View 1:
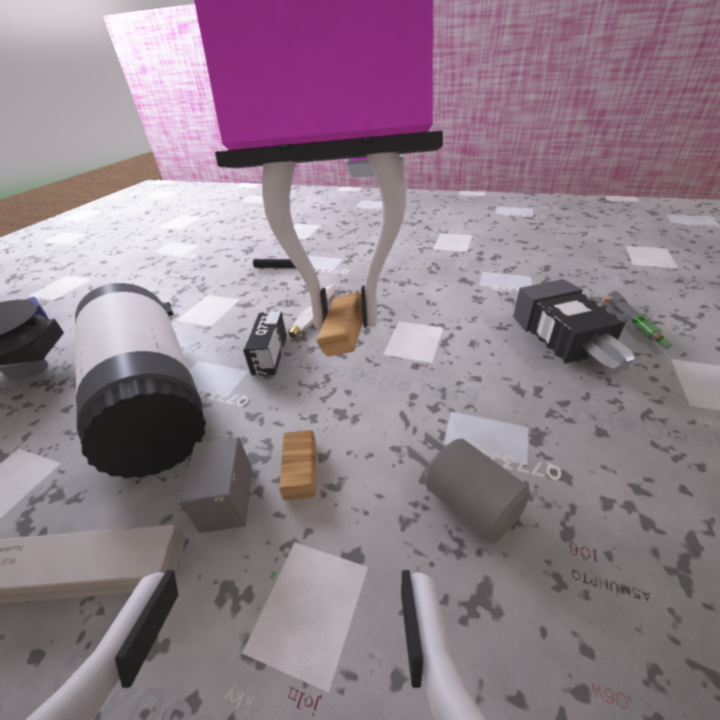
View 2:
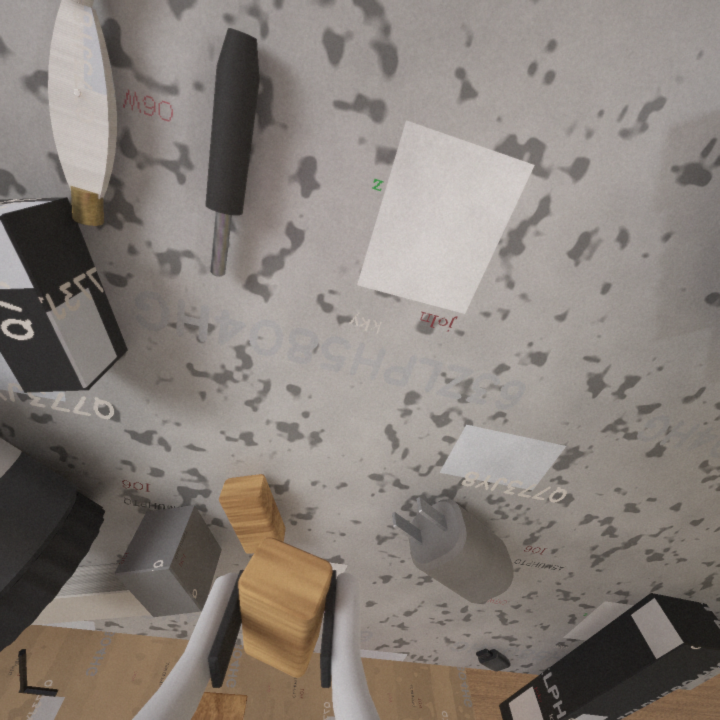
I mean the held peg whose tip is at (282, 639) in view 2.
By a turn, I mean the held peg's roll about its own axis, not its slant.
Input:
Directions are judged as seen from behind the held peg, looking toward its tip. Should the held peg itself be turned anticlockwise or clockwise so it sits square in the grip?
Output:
anticlockwise
